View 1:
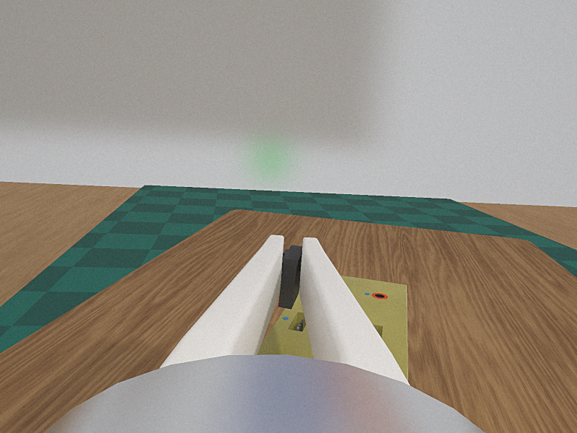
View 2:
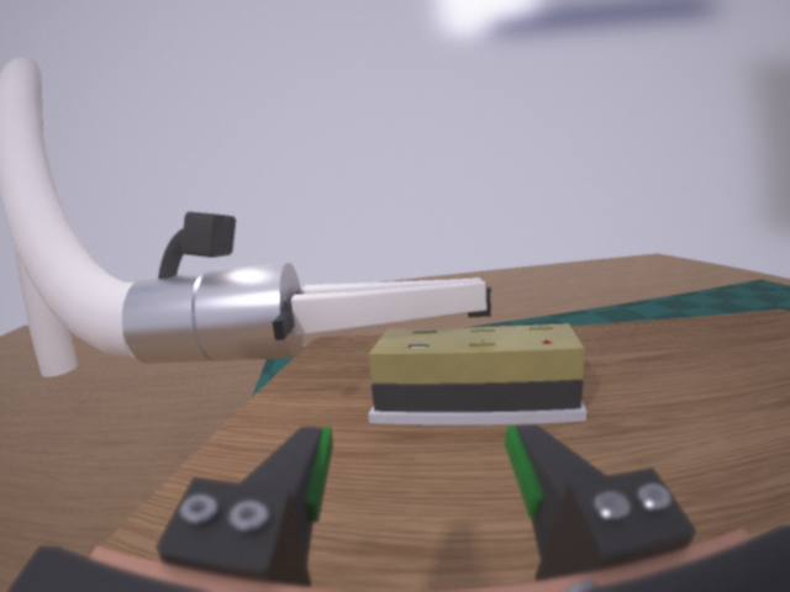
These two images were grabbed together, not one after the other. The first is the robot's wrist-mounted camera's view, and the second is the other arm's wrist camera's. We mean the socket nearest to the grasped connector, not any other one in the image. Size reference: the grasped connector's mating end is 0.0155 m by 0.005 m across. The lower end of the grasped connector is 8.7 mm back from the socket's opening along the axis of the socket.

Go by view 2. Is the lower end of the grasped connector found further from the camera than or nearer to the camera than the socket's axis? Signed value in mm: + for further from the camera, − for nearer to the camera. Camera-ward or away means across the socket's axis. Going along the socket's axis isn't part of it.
4.5

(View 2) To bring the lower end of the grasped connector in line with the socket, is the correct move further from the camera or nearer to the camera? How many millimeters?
Nearer, 4.5 mm

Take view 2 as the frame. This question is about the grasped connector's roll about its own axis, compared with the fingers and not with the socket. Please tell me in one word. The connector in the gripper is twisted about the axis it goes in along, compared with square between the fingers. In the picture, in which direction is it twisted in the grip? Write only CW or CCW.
CW

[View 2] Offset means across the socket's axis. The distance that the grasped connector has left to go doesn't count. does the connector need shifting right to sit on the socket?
yes

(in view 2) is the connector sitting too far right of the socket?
no
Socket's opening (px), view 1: (299, 321)
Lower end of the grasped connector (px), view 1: (288, 300)
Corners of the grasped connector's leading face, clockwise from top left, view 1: (286, 291), (298, 293), (291, 309), (278, 307)
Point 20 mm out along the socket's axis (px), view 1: (303, 271)
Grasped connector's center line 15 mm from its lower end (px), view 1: (293, 262)
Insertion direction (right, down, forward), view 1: [-0.07, 0.97, 0.22]
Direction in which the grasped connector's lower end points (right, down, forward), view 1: [-0.11, 0.97, 0.23]
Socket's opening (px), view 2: (482, 330)
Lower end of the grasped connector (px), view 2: (479, 316)
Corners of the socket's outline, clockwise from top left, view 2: (470, 329), (495, 329), (495, 331), (470, 332)
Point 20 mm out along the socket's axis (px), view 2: (481, 301)
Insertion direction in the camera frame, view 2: [0.08, 0.98, 0.20]
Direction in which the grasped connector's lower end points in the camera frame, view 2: [0.10, 0.96, 0.25]
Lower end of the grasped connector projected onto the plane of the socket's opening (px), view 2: (480, 328)
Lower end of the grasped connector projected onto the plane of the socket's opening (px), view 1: (287, 321)
